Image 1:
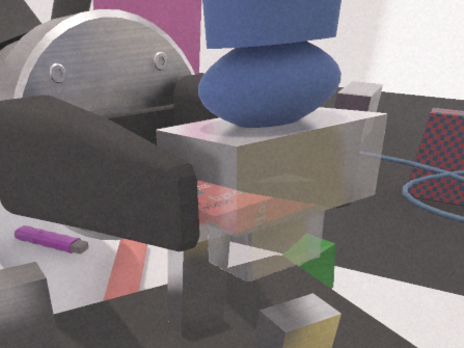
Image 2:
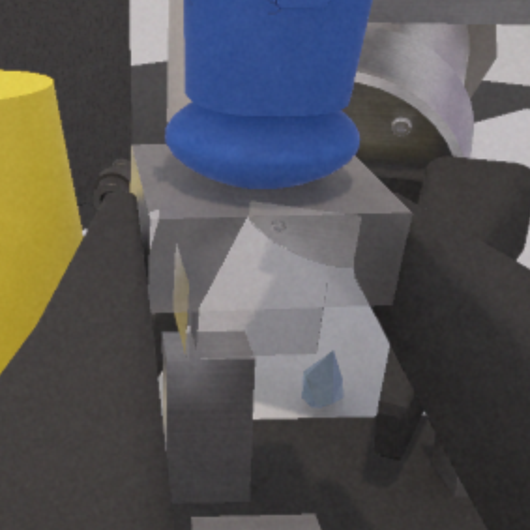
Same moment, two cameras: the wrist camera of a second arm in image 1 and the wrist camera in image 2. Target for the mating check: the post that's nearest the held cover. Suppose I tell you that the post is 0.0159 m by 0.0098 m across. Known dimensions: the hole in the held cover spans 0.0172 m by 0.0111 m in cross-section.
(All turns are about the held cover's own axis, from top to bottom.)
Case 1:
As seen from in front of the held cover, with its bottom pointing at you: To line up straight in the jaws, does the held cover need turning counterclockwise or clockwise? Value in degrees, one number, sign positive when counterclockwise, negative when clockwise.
3
